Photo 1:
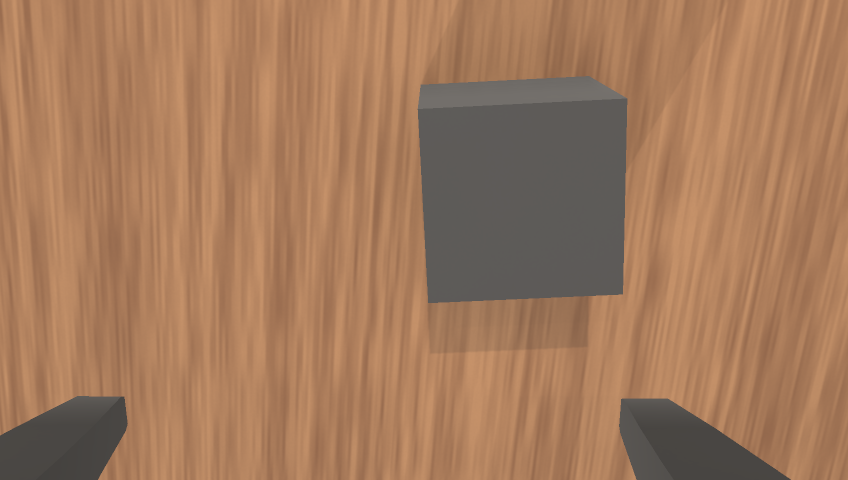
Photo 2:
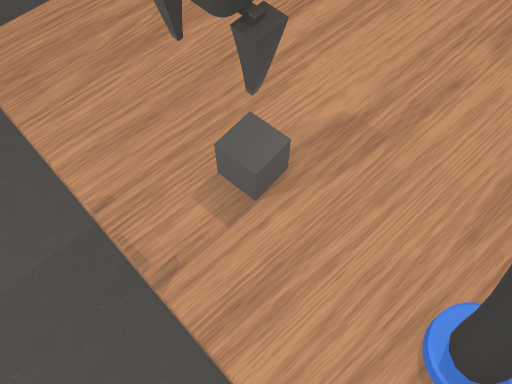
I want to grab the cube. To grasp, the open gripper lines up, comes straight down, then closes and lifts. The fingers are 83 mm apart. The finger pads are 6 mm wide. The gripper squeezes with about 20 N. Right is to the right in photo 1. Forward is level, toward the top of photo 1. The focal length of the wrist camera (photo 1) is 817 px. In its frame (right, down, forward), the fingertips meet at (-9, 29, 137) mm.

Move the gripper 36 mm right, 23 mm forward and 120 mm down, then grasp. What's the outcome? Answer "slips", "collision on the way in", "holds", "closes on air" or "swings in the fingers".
holds
